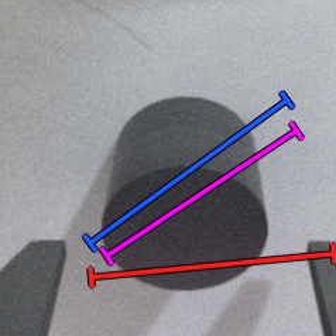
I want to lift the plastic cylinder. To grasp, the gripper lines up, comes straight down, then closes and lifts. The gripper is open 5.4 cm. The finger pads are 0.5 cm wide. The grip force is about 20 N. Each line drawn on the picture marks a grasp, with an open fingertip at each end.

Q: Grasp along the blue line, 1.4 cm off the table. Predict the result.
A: It's held firmly, and lifts cleanly.
